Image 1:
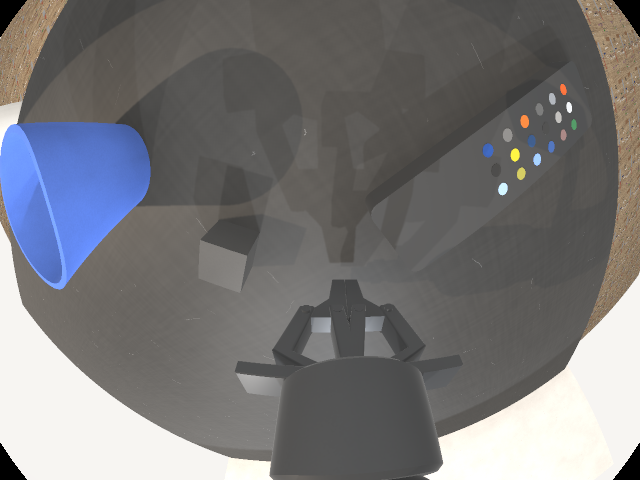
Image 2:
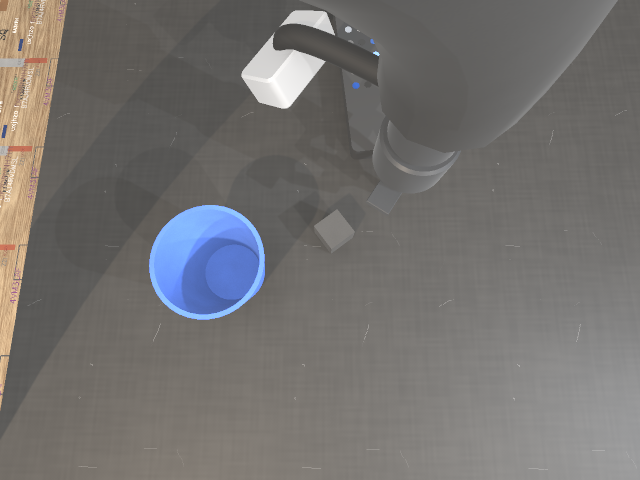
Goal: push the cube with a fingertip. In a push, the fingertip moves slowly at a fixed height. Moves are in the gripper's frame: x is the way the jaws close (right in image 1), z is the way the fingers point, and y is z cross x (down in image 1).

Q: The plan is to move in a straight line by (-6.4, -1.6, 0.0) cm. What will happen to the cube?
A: It slides, and turns clockwise by about 35° (seen from above).

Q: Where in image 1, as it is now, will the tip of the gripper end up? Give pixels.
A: (234, 263)

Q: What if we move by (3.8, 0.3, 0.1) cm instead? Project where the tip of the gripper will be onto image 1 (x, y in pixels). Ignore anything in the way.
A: (404, 287)
